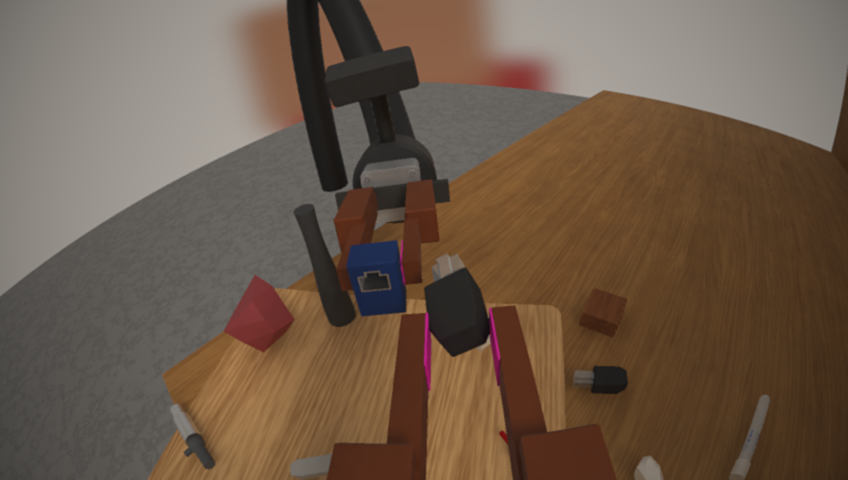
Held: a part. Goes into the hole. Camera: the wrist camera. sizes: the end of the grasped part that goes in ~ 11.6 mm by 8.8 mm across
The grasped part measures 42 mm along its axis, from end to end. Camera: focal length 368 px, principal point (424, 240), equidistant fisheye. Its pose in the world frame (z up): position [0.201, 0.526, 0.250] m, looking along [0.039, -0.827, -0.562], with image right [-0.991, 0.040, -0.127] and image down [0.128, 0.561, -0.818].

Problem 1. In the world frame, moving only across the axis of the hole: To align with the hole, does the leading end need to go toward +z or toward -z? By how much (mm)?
8.2 mm -z
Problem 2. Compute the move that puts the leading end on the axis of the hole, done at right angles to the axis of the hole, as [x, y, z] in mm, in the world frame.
[32.7, 0.3, -8.2]
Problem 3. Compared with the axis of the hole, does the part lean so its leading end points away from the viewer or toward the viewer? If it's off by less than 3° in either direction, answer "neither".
neither
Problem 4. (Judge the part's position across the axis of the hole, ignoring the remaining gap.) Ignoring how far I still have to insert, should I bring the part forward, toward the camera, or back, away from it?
I should bring it back.
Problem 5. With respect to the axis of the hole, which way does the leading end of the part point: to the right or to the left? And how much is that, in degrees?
1.7° left
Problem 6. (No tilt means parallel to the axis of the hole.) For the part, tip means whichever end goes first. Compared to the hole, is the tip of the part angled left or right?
Left.
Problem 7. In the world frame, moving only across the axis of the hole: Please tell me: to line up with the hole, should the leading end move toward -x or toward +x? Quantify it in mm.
32.7 mm +x
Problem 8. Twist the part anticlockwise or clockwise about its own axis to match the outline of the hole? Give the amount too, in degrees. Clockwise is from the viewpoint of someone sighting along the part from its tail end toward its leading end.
23.6° clockwise
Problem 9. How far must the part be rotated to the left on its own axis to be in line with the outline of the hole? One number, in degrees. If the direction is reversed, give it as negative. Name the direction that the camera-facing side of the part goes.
-23.6
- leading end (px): (447, 265)
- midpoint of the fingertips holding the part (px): (459, 324)
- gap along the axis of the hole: 4.6 mm
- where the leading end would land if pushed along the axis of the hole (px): (446, 258)
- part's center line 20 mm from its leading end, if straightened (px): (452, 297)
